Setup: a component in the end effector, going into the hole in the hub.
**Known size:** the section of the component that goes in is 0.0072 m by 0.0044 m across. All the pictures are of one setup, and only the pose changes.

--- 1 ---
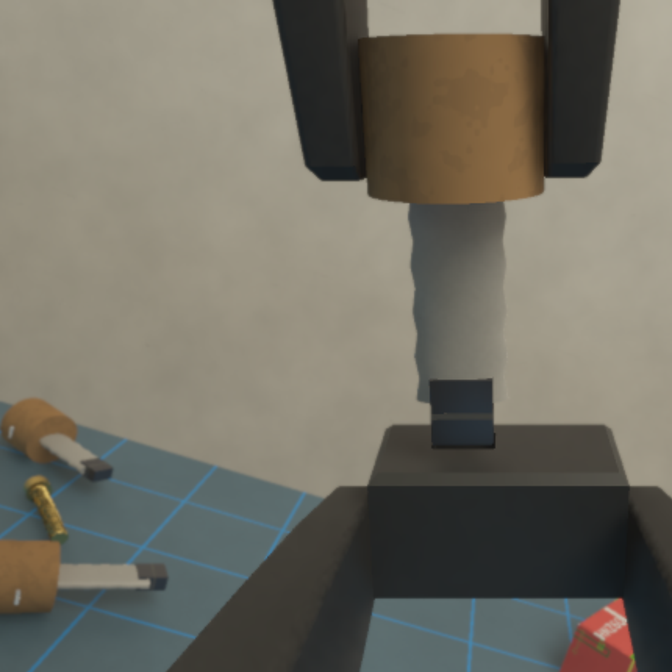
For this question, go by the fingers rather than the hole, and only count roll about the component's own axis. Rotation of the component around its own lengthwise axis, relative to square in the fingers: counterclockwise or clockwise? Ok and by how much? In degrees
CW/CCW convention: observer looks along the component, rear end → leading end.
0°

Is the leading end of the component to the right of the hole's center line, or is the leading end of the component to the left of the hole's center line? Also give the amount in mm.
Left, 0.1 mm
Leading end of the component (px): [463, 438]
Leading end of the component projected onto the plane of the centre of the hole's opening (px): [463, 455]

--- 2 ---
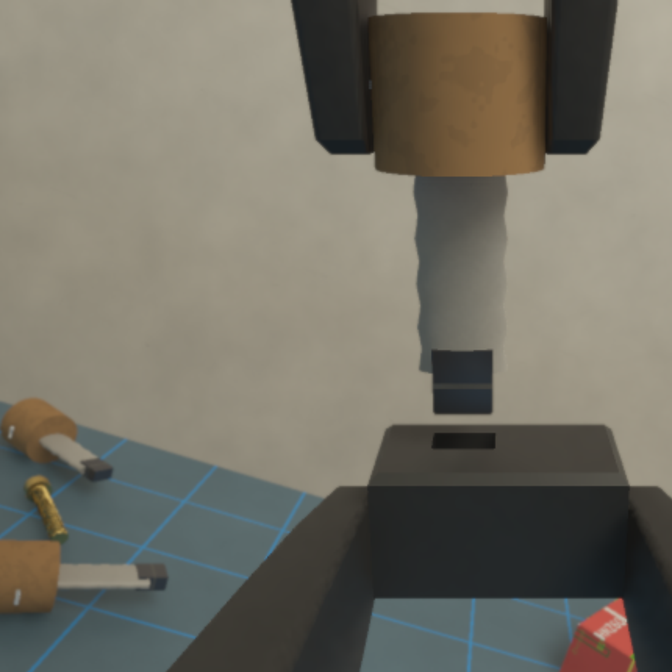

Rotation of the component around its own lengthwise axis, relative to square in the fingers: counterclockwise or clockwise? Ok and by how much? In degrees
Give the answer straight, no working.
0°

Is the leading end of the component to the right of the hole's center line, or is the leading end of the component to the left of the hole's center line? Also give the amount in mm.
0.0 mm
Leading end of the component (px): [463, 408]
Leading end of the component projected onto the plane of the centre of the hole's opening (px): [464, 440]

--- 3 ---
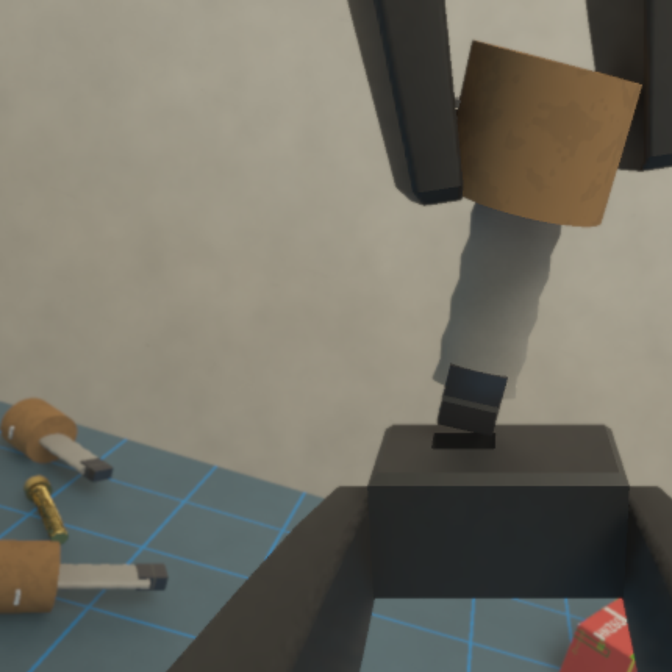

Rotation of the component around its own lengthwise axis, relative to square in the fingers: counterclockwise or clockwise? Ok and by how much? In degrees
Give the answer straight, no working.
Clockwise, 19°

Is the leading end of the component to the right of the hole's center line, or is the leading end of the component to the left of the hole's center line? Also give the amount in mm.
Right, 0.1 mm
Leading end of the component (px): [464, 423]
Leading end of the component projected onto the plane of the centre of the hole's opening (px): [465, 433]

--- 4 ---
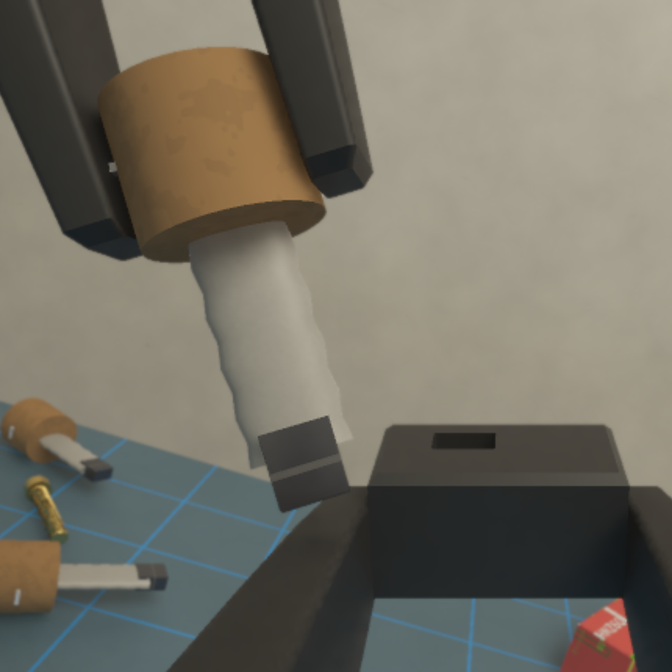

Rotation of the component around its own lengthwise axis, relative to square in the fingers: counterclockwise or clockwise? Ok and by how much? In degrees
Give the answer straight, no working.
Counterclockwise, 13°

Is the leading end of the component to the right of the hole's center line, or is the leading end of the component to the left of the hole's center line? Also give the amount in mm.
Left, 16.7 mm
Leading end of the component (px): [316, 501]
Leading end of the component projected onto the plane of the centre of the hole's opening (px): [317, 515]

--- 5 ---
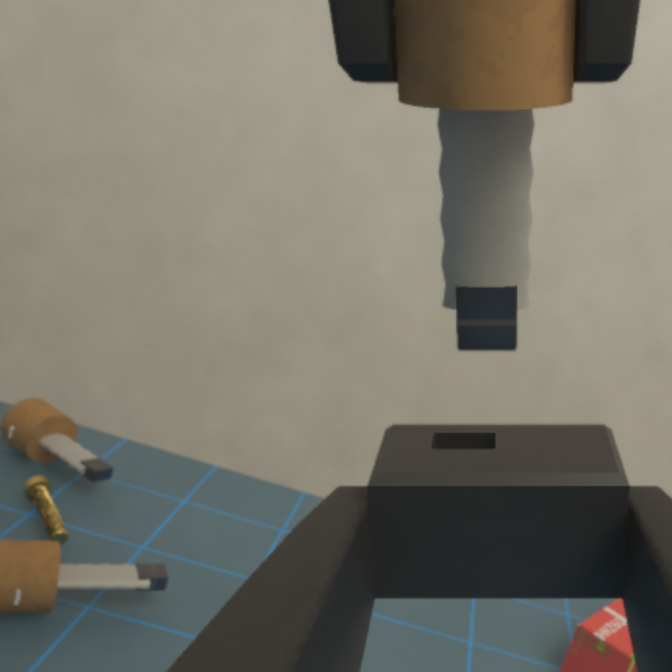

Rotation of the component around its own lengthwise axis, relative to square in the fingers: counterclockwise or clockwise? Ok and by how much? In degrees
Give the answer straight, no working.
0°

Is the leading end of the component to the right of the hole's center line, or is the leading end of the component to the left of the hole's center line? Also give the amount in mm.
Right, 3.0 mm
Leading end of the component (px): [487, 344]
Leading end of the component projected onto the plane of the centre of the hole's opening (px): [487, 432]

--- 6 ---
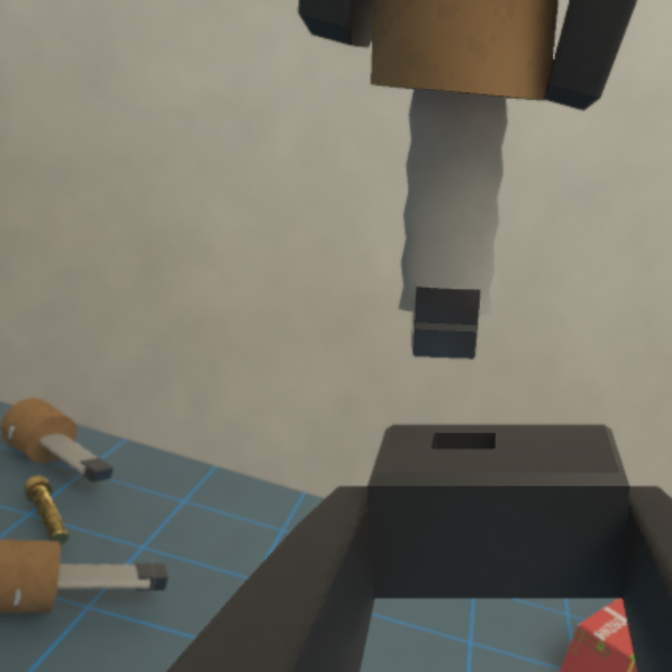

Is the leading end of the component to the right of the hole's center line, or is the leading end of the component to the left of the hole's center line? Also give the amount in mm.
Left, 2.4 mm
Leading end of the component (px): [442, 352]
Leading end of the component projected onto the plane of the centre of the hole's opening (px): [444, 450]

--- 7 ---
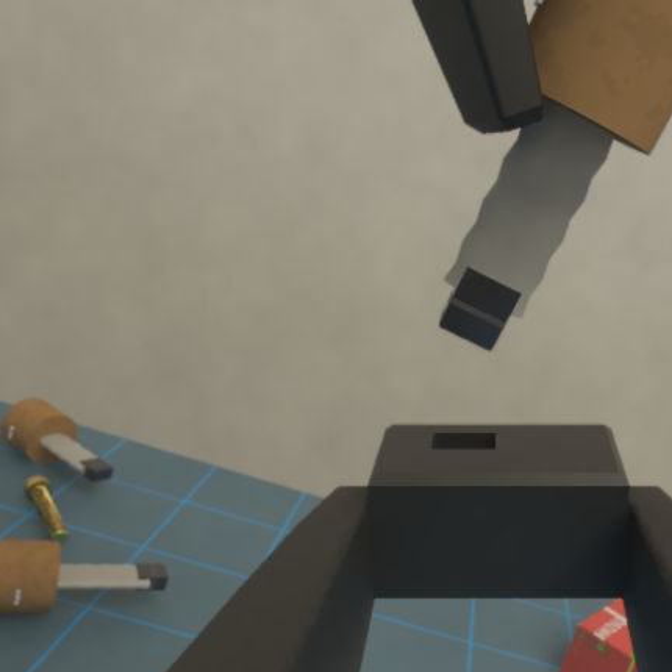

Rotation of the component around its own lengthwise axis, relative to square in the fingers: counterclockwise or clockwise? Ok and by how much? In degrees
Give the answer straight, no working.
Clockwise, 27°

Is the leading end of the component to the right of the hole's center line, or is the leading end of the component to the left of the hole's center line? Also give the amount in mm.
Right, 0.2 mm
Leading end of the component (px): [464, 335]
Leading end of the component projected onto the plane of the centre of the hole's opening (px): [465, 431]

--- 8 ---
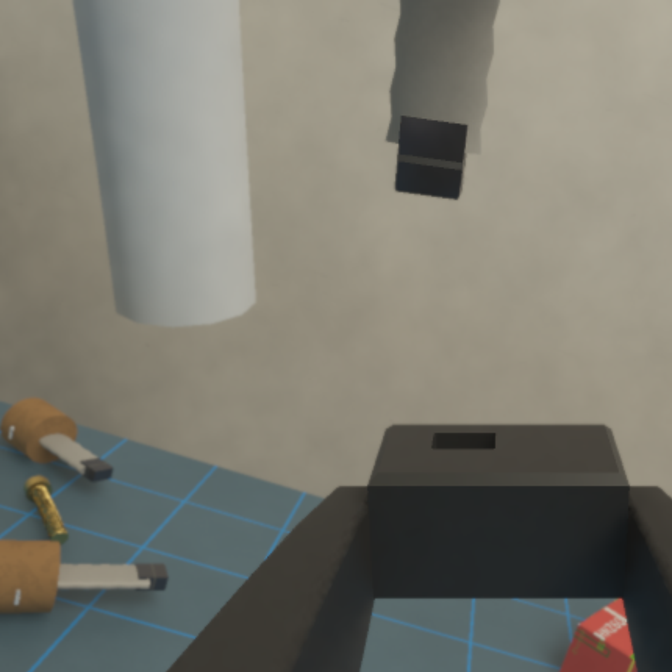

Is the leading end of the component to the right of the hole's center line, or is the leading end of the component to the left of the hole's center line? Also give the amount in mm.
Left, 3.6 mm
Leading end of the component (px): [428, 193]
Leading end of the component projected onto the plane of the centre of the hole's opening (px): [435, 441]
